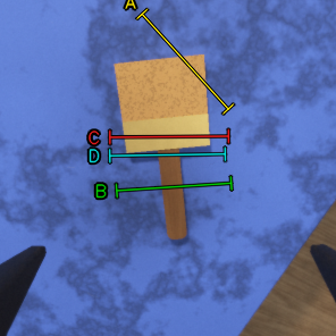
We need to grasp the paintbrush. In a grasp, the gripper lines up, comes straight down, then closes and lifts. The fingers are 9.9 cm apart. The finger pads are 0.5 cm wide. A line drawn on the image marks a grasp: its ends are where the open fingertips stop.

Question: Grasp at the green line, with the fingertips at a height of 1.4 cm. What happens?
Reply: The fingers miss it, and close on air.
